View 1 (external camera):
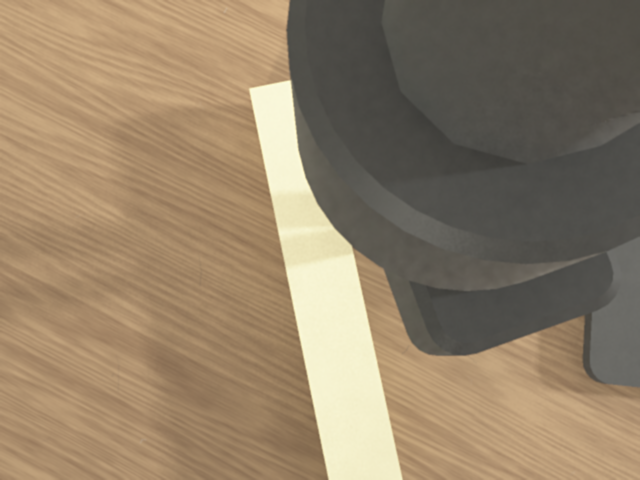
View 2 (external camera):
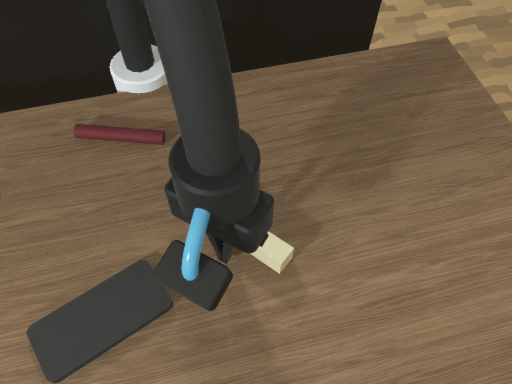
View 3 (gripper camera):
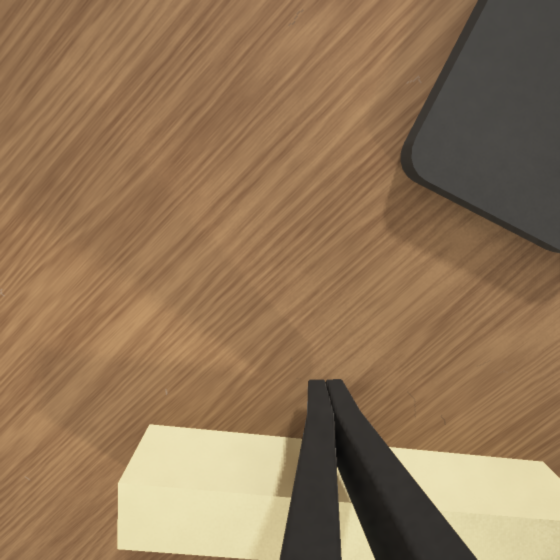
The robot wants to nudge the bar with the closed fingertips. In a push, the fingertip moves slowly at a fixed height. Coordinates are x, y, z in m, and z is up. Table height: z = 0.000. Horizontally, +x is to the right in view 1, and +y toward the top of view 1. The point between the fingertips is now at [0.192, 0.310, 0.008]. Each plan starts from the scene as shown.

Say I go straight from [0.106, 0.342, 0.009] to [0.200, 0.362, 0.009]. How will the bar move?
It slides, and turns clockwise by about 40° (seen from above).

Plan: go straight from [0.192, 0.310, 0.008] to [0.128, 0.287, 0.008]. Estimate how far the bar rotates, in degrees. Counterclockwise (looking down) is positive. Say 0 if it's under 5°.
39

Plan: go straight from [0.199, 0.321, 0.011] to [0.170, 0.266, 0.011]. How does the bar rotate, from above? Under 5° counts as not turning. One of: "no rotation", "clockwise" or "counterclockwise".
clockwise

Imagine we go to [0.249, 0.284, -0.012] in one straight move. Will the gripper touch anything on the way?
Yes

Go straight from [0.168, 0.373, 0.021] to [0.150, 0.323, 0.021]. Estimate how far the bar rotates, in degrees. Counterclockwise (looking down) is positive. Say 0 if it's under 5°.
18

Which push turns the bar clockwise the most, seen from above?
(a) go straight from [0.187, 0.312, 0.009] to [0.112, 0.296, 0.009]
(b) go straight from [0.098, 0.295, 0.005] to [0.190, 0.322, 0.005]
(b)

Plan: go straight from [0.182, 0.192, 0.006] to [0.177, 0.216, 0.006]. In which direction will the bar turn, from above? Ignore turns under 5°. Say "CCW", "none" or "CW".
none

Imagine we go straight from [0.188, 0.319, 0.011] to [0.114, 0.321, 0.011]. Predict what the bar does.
It slides, and turns counterclockwise by about 40° (seen from above).
